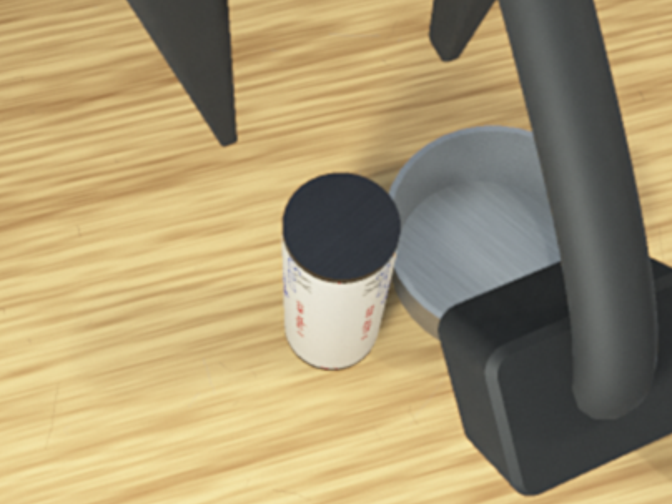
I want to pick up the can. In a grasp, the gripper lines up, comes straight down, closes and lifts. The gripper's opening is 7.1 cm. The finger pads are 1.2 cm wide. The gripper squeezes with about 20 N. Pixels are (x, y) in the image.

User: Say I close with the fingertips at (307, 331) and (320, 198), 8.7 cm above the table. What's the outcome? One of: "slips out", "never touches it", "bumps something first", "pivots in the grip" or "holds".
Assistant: holds
